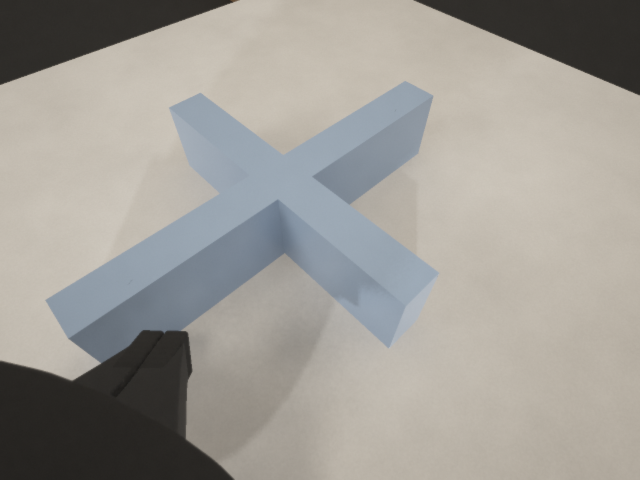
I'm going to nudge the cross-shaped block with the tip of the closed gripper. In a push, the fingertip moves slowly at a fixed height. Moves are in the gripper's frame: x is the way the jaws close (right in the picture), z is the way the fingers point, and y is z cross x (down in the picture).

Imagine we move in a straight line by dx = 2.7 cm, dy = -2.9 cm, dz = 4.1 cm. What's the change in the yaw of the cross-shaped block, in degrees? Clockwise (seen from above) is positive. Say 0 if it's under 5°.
0

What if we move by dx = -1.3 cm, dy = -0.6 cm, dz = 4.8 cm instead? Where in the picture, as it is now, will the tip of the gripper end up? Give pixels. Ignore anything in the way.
[180, 260]
